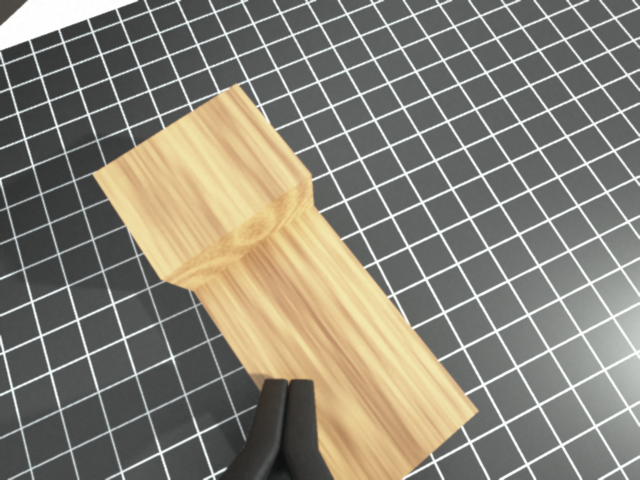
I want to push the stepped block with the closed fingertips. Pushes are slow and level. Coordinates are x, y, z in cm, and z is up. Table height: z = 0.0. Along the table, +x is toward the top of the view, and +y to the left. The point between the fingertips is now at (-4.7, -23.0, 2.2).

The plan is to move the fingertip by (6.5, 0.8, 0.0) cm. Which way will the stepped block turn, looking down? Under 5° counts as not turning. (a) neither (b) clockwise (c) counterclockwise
a

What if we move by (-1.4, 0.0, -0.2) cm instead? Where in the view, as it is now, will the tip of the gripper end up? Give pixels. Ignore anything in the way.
(288, 445)

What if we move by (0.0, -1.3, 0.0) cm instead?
(331, 395)

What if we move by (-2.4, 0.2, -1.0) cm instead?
(285, 470)

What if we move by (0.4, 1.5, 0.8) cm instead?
(236, 383)

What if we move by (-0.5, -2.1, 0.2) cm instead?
(357, 415)

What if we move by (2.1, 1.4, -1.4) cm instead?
(255, 326)
